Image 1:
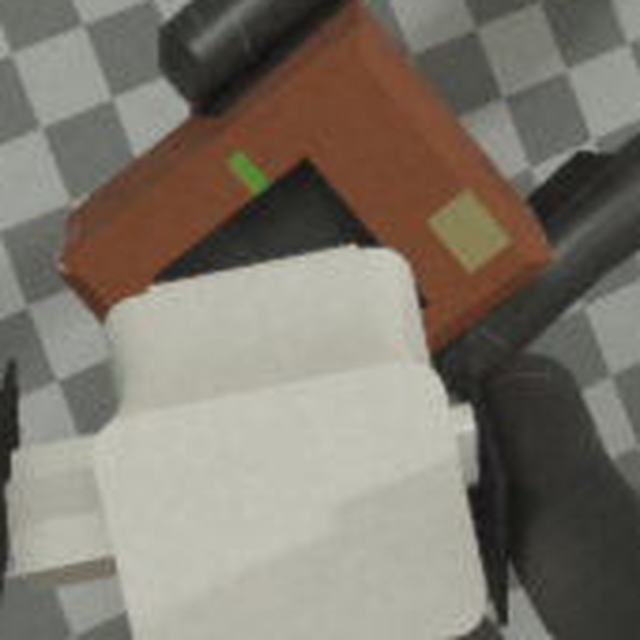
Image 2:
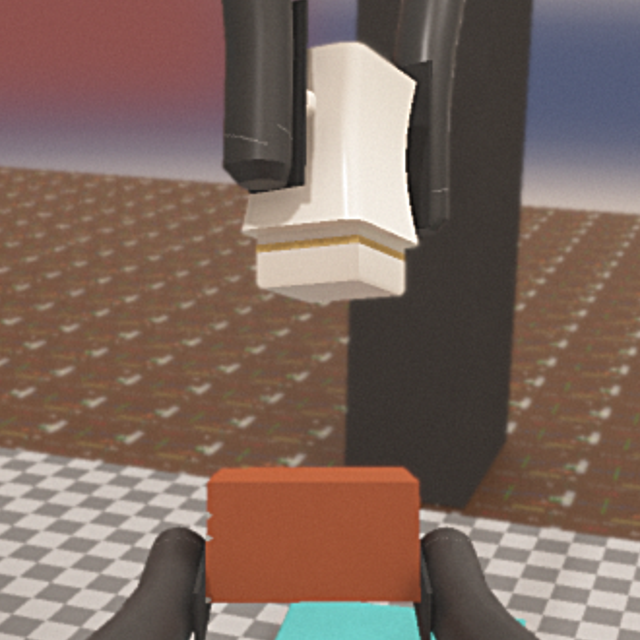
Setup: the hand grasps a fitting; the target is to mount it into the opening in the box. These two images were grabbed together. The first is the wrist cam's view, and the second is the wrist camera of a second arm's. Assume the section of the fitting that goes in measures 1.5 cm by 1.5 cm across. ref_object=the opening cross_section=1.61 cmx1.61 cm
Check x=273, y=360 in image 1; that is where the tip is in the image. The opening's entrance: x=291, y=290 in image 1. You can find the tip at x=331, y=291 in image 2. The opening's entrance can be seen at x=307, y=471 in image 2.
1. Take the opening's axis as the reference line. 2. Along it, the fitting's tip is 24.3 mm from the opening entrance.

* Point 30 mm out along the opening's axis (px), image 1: x=308, y=421
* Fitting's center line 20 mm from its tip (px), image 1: x=284, y=463
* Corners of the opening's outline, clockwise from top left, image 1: x=151, y=277, x=306, y=155, x=430, y=303, x=276, y=423
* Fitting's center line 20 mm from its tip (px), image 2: x=331, y=148
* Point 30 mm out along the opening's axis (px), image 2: x=307, y=250
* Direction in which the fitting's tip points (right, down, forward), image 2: [0.00, 0.99, -0.13]
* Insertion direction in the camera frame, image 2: [0.00, 0.99, -0.13]
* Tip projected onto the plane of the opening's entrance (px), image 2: x=332, y=471
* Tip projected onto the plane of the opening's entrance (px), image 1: x=263, y=261

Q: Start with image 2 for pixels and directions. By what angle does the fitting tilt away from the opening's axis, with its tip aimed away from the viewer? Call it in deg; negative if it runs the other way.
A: 0

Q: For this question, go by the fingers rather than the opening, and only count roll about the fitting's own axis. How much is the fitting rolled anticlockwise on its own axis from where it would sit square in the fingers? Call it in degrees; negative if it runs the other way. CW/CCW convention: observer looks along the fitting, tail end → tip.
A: 10

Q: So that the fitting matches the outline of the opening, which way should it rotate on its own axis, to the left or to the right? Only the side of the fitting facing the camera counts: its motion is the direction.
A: Right

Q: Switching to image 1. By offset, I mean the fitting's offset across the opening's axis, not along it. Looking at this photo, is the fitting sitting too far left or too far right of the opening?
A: It's sitting too far left.

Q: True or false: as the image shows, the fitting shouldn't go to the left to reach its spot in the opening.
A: True
